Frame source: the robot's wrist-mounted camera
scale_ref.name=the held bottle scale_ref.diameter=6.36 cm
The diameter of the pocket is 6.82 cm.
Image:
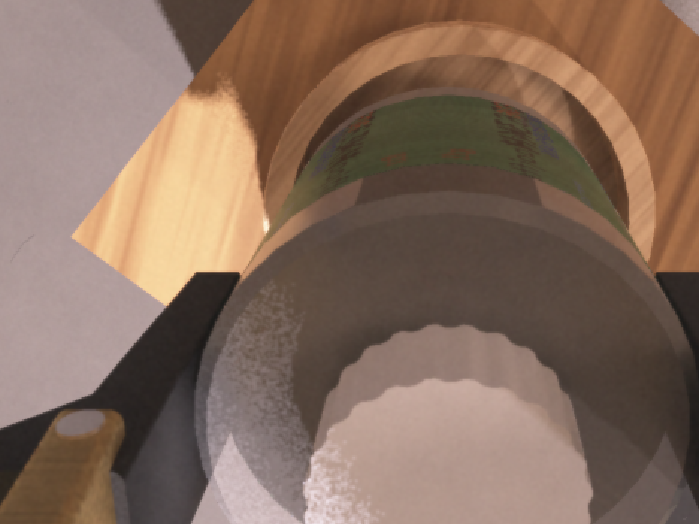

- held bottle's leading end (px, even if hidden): [447, 241]
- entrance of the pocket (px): [460, 225]
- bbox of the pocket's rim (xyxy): [289, 55, 628, 378]
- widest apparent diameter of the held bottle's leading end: 298 px
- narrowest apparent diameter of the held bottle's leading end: 276 px
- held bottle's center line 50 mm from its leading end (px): [447, 372]
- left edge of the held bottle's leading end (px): [300, 252]
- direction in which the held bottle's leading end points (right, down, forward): [0.00, -0.30, 0.95]
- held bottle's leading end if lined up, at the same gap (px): [460, 227]
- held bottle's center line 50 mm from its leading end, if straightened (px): [454, 358]
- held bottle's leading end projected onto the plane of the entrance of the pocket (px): [447, 238]

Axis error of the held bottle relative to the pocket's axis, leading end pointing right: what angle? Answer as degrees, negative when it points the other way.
1

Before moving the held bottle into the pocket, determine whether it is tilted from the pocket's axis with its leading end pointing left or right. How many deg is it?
right, 1°

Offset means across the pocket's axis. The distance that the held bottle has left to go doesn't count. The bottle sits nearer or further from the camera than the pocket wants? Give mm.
Further, 2.7 mm.

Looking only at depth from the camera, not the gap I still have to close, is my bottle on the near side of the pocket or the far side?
It's on the far side.

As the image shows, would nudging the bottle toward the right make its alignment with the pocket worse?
No

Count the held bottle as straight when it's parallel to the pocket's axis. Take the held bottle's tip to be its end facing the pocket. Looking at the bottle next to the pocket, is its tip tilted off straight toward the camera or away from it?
Its tip is tilted off toward the camera.
